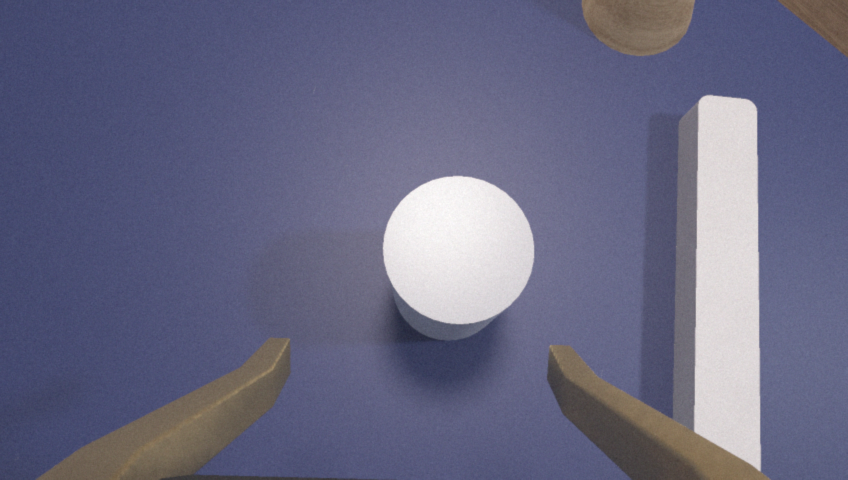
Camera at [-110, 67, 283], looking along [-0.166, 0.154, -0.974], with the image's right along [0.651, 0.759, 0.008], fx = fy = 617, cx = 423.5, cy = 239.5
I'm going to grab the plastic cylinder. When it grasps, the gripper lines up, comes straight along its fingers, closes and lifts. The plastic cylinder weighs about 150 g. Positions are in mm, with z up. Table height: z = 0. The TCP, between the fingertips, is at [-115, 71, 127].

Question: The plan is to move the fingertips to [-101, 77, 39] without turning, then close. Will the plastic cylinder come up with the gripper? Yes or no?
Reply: No

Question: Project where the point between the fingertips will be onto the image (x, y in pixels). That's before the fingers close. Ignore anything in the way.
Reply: [454, 386]
